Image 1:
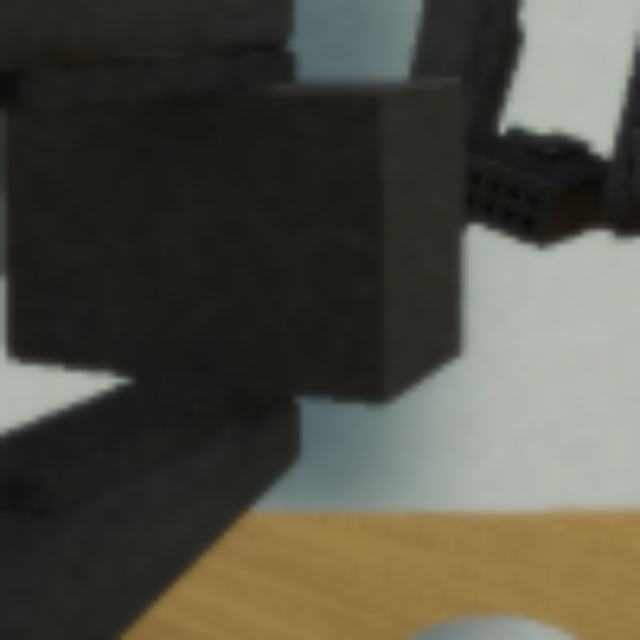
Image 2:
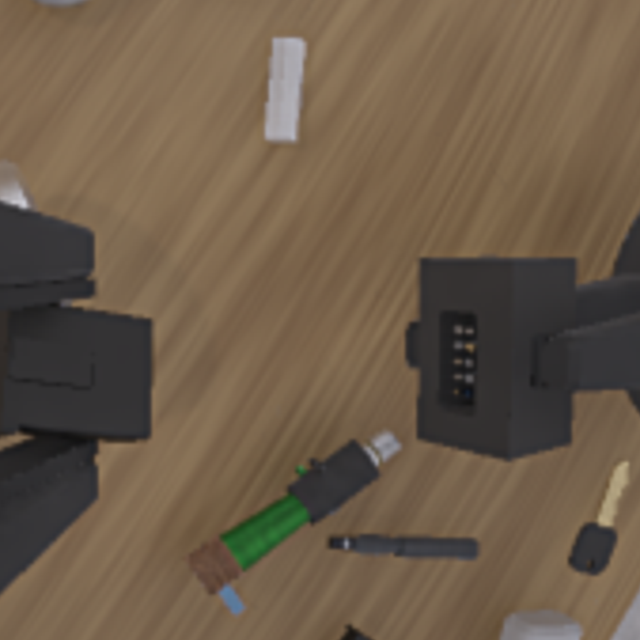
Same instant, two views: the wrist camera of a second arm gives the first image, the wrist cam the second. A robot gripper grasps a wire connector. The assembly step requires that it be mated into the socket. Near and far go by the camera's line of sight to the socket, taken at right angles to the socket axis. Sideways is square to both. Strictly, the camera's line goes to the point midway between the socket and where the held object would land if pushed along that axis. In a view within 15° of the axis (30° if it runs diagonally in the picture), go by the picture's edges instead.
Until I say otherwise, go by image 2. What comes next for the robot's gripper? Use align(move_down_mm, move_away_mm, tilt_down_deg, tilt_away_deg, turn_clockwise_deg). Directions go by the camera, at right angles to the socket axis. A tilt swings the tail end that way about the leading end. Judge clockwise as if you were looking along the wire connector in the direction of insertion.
align(2.3, -3.9, 10, 2, 16)

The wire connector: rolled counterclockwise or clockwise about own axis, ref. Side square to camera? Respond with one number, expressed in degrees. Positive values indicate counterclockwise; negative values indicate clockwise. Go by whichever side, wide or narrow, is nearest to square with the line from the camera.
11

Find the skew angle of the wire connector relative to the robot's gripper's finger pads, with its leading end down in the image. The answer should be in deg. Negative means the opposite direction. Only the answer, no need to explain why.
10

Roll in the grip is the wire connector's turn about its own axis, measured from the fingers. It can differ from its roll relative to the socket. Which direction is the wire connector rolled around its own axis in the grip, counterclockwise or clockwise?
Counterclockwise
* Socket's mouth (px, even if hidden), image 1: [265, 224]
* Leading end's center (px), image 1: [491, 196]
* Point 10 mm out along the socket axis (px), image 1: [318, 207]
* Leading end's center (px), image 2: [139, 382]
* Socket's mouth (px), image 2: [457, 363]
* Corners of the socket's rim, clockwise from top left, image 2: [439, 309], [477, 312], [474, 417], [437, 410]
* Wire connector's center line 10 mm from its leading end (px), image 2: [67, 373]
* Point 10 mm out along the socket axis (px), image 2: [411, 369]
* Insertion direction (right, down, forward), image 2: [0.87, 0.01, 0.49]
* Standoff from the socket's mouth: 5.3 cm
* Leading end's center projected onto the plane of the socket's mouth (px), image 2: [438, 351]
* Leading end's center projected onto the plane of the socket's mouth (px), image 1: [284, 279]

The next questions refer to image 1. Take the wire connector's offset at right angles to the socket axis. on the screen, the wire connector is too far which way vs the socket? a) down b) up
a

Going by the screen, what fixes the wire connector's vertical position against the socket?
Bring it higher
